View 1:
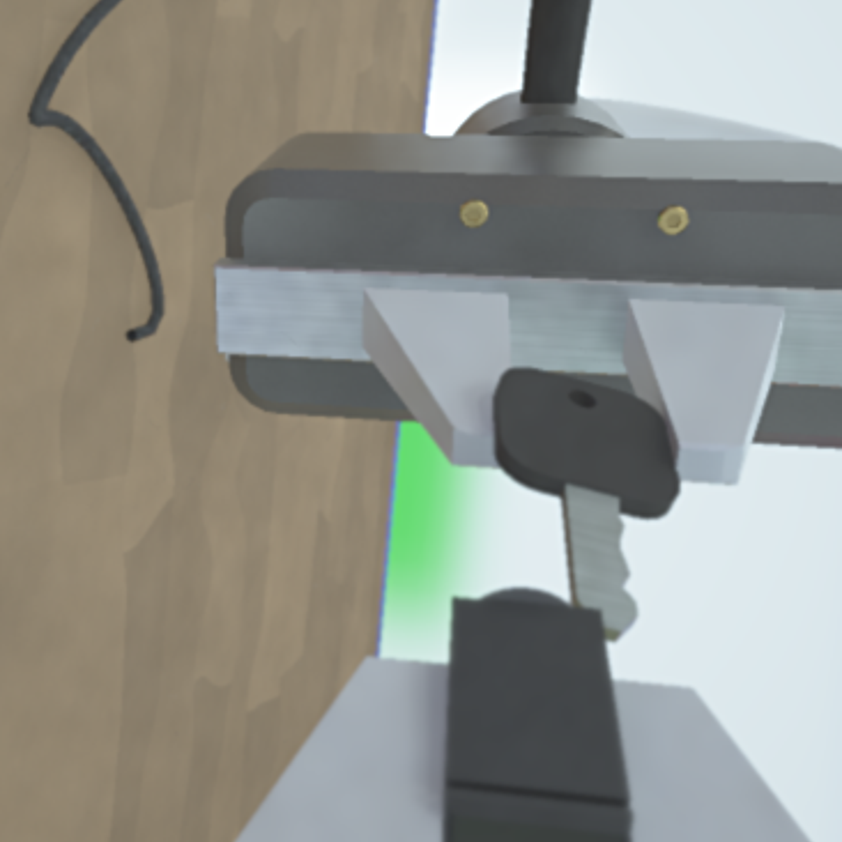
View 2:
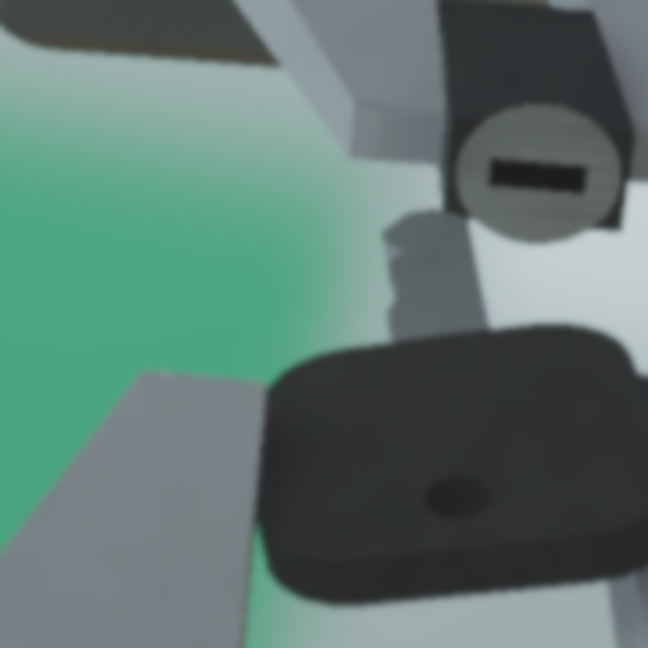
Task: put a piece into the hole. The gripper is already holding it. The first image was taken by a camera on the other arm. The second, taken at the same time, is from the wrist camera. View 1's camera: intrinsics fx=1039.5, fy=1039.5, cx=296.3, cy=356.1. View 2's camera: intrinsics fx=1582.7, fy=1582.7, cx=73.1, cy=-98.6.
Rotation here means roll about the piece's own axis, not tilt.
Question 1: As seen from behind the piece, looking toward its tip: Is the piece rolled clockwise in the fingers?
No
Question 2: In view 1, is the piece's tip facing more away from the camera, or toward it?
Toward
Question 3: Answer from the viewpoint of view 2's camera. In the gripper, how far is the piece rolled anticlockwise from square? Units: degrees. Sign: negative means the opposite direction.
+15
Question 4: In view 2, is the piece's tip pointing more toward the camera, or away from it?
Away
